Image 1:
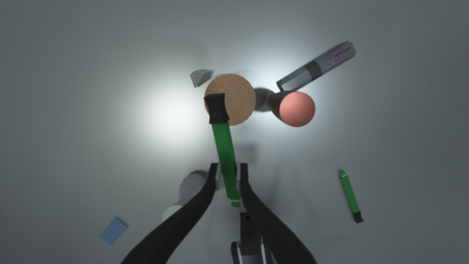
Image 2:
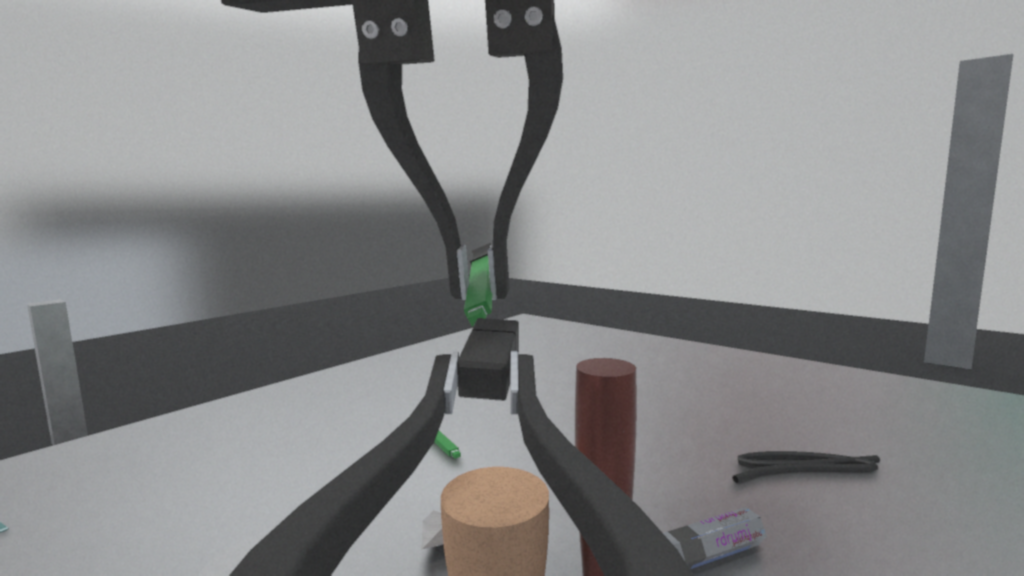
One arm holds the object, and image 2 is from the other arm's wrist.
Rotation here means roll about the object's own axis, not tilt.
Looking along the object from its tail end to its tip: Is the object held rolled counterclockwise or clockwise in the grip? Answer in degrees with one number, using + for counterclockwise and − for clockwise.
-20
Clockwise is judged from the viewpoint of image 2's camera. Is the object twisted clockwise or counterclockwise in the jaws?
counterclockwise
